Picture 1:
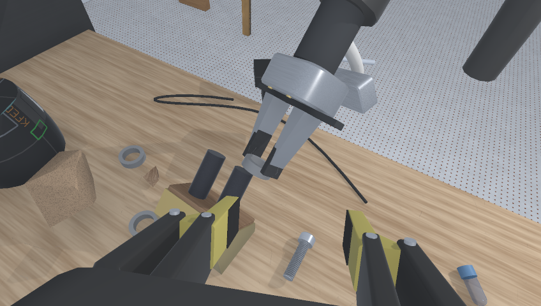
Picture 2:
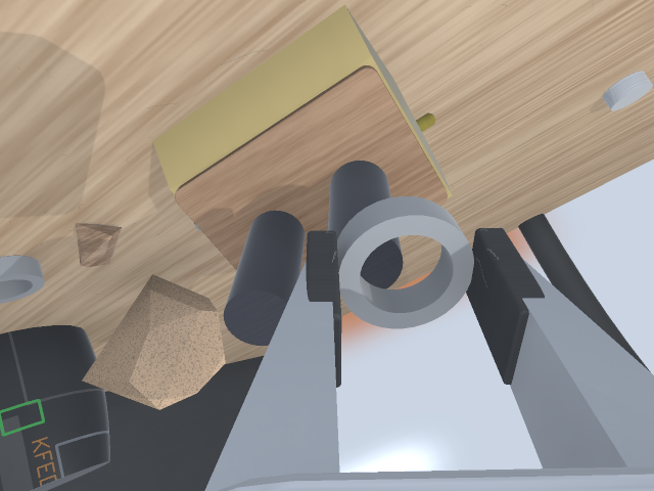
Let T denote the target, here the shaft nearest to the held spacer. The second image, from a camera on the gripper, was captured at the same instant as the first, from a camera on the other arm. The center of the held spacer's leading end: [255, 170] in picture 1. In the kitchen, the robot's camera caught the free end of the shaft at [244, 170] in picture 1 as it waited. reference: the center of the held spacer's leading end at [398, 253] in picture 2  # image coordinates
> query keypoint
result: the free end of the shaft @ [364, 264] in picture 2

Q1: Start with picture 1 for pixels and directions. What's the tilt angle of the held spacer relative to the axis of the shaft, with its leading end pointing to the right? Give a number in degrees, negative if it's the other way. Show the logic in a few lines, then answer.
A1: Leading end at [255, 170]
10 mm back along its center line: [260, 162]
If it were straight, that would be at [259, 162]
The difference has a component of 0.6 px to the right
At about 0.97 px/mm, that's 0.6 / 0.97 = 0.6 mm
Its tail end leans asin(0.6 / 10) = 3° that way, so its leading end points to the left
So: -3
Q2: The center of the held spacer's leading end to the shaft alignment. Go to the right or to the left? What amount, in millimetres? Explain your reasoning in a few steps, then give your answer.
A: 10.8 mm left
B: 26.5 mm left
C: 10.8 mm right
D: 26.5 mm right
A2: Leading end at [255, 170], shaft at [244, 170]
Gap along the axis ≈ 5.8 mm
Pushed straight on, it lands at [253, 175]
Its miss has a component of 10.4 px to the right
Scale that way ≈ 0.96 px/mm
Offset = 10.4 / 0.96 = 10.8 mm
So: A
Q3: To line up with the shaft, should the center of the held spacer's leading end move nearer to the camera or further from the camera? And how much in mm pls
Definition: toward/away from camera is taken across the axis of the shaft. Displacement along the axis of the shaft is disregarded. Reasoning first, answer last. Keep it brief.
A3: Picture 1: leading end at [255, 170], shaft at [244, 170]
Picture 2: leading end at [398, 253], shaft at [364, 264]
Let g be the gap along the axis, d the offset away from picture 1's camera, and s the offset to the right in picture 1
s ≈ 10.8 mm
In picture 1 it looks 5.0 mm out along the axis: 0.97 g + 0.22 d = 5.0
In picture 2 it looks 9.0 mm across the axis (right is positive): -0.75 d + 0.66 s = 9.0
Solving: g = 5.7 mm, d = -2.5 mm
So: further, 2.5 mm
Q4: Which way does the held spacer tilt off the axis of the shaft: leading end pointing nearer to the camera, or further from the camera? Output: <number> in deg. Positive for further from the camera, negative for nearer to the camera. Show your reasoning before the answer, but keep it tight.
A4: If it were straight, the held spacer would be seen about 78° from end-on
It's seen about 73° from end-on
Its tail end leans 78 - 73 = 5° nearer to the camera, so its leading end points further from the camera
So: 5
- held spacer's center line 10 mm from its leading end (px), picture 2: [406, 275]
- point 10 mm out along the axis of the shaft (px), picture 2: [365, 285]
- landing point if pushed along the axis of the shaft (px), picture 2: [396, 242]
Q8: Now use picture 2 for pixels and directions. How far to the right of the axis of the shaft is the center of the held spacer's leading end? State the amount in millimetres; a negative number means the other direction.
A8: 9.3
